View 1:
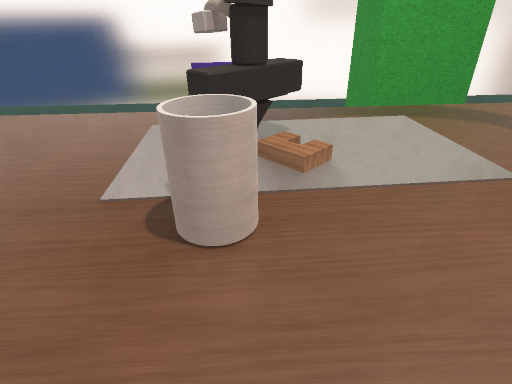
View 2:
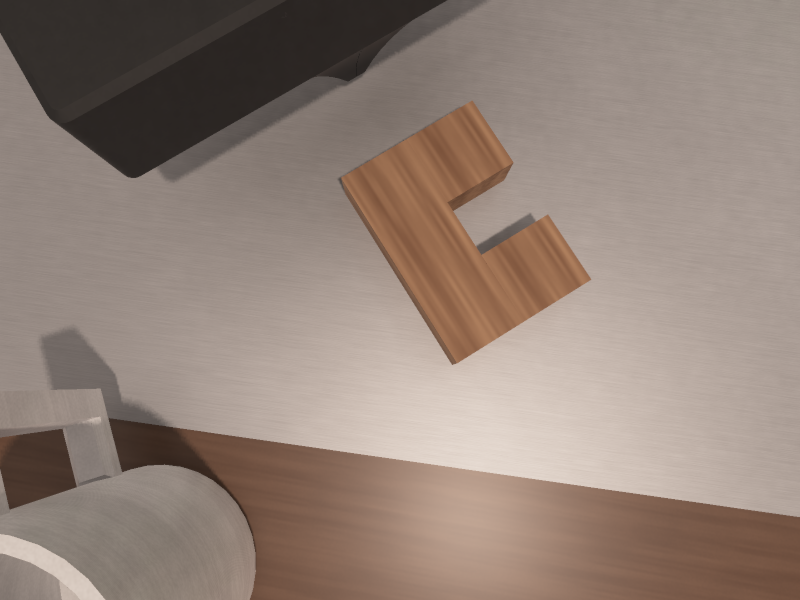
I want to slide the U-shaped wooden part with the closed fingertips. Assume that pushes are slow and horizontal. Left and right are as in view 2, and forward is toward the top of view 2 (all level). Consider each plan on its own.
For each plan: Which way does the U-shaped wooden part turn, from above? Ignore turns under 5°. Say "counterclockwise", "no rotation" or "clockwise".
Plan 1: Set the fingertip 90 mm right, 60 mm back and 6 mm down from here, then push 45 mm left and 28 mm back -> clockwise
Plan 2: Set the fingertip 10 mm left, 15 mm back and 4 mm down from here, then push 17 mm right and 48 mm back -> counterclockwise
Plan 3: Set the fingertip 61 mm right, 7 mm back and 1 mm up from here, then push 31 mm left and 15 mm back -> counterclockwise
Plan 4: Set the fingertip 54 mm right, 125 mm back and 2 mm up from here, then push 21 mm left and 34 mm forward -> clockwise
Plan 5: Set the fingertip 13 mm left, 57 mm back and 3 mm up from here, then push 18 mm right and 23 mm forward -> clockwise
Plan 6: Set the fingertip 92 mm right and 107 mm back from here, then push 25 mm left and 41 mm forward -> counterclockwise
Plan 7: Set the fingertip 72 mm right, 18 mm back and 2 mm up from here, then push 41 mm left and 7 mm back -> counterclockwise
